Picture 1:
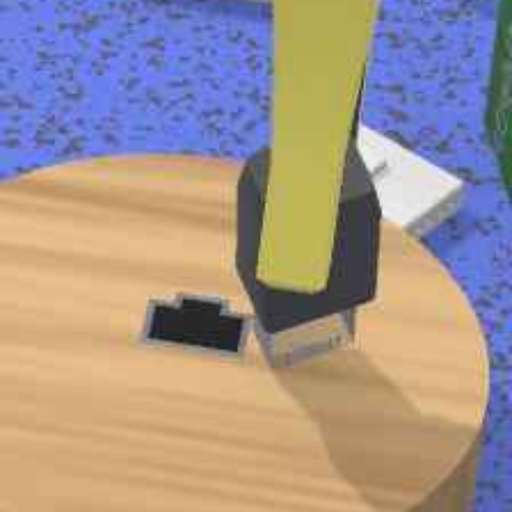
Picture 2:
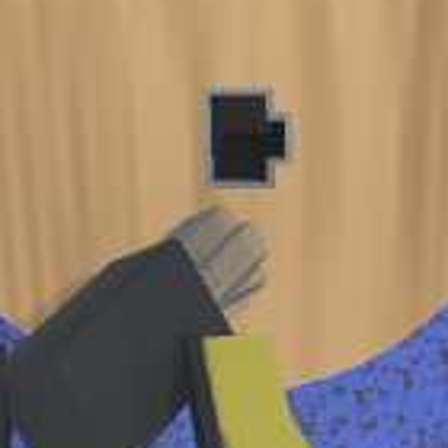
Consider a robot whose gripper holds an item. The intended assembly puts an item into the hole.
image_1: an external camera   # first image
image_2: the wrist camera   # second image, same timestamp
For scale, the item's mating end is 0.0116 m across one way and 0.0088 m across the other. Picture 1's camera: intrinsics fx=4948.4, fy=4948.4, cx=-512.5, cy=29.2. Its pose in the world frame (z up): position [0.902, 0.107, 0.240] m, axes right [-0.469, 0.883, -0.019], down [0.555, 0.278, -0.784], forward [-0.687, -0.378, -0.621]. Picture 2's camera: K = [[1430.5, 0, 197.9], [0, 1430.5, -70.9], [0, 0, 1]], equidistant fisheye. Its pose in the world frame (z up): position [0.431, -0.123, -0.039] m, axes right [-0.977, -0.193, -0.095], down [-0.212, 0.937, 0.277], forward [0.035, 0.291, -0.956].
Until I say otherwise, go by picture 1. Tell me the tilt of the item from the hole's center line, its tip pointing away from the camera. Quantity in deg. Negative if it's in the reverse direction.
20
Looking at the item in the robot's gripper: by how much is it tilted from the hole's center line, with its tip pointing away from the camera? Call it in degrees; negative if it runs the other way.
20
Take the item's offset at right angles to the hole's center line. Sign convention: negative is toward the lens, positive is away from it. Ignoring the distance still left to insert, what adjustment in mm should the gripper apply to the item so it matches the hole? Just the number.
2.6
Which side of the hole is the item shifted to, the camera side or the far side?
The camera side, 2.6 mm.
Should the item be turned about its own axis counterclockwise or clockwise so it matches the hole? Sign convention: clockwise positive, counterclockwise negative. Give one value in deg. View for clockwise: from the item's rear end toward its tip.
30
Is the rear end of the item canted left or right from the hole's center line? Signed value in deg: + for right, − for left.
-2
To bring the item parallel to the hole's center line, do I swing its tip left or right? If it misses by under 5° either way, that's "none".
none
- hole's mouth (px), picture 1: [196, 328]
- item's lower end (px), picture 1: [303, 337]
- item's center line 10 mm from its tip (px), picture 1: [304, 300]
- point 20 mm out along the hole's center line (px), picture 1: [206, 214]
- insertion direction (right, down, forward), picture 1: [0.02, 0.78, 0.62]
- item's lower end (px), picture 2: [227, 248]
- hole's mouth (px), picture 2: [239, 138]
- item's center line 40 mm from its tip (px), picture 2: [67, 410]
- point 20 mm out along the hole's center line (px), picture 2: [226, 211]
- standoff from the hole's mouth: 2.9 mm
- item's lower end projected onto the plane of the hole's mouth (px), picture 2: [229, 238]
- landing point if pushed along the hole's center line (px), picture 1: [301, 353]
